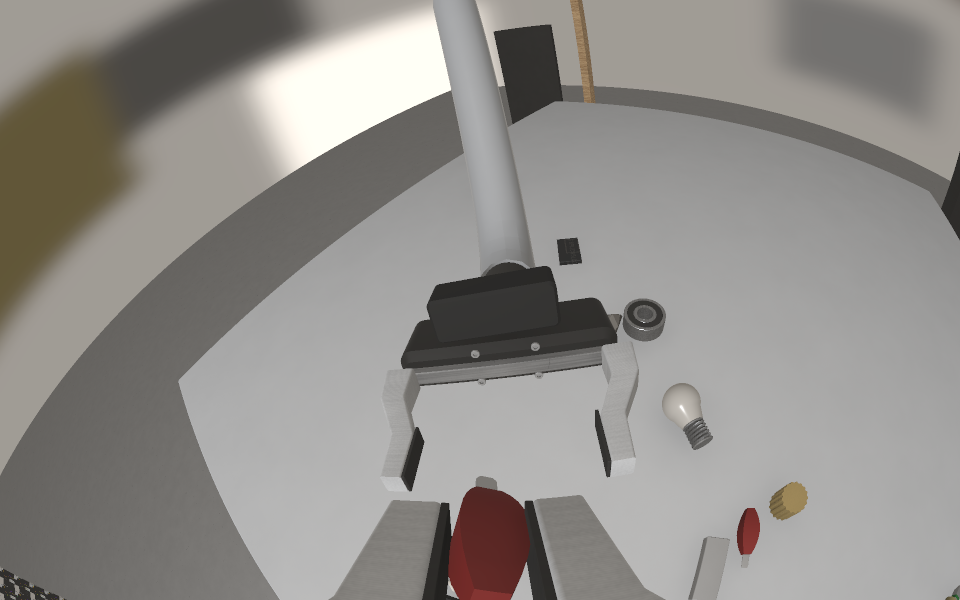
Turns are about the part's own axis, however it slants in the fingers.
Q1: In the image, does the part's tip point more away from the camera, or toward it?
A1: away

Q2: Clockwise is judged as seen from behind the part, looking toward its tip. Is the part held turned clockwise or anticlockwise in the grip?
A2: clockwise

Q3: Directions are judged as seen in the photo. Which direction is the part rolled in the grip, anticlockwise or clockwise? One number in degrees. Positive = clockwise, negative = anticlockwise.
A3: 15
